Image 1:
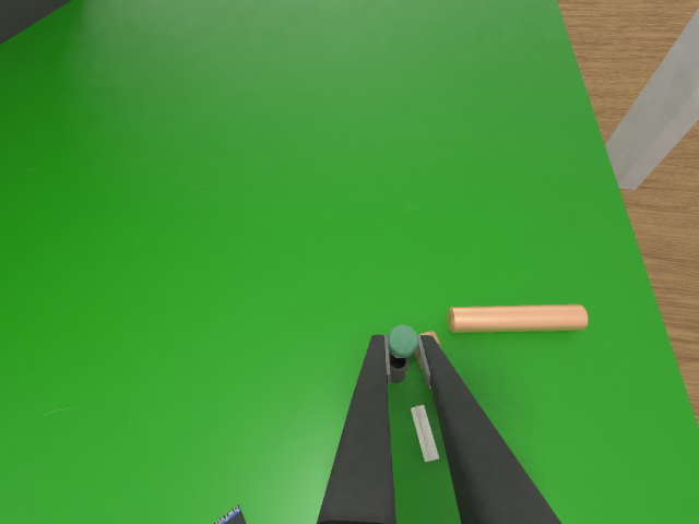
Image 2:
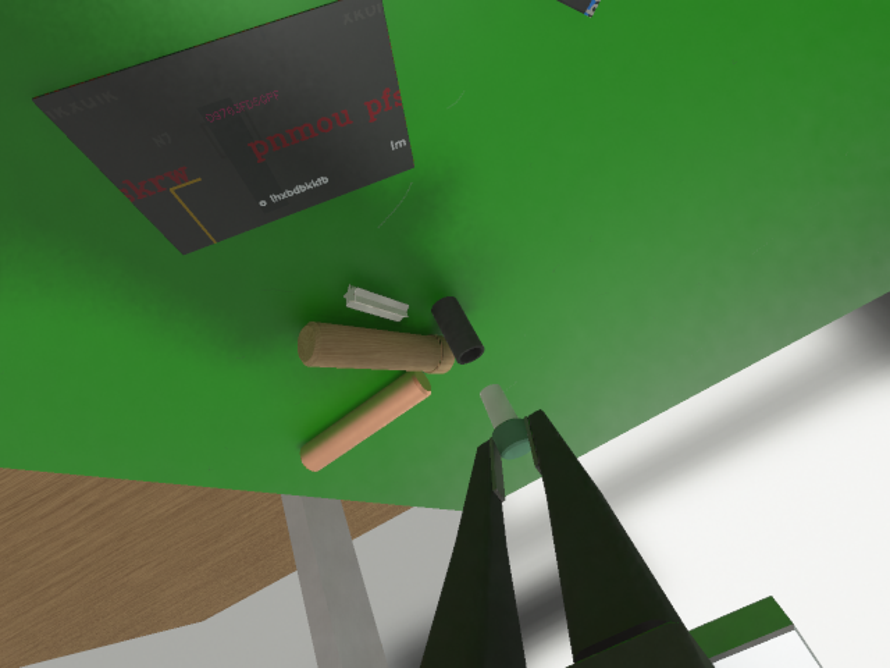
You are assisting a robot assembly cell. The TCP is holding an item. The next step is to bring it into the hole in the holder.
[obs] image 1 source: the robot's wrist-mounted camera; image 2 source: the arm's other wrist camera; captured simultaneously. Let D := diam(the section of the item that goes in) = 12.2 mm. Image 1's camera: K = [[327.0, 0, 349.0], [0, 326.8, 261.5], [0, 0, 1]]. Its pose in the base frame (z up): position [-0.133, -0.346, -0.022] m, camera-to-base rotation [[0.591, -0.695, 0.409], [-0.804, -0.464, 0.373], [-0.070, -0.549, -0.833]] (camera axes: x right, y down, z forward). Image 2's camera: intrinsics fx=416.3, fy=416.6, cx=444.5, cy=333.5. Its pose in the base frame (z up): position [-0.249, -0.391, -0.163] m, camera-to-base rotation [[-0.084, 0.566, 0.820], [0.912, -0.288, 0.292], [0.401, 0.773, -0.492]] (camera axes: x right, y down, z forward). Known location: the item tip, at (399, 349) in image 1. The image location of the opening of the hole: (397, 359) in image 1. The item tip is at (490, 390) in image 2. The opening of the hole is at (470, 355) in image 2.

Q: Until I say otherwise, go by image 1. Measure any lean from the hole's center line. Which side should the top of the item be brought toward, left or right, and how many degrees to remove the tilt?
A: Left, 2.0°
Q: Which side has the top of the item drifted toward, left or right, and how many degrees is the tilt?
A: Right, 2.0°
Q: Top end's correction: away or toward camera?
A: away
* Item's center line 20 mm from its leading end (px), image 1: (401, 343)
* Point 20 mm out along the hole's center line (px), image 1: (399, 350)
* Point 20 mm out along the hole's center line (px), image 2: (488, 387)
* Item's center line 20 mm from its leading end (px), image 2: (507, 425)
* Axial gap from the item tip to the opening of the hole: 22.0 mm
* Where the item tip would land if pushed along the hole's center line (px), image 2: (470, 355)
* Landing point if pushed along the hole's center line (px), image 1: (397, 359)
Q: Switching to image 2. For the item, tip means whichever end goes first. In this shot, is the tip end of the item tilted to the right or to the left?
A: It's tilted to the right.
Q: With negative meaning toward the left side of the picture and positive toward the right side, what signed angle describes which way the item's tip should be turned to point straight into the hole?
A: -2.0°
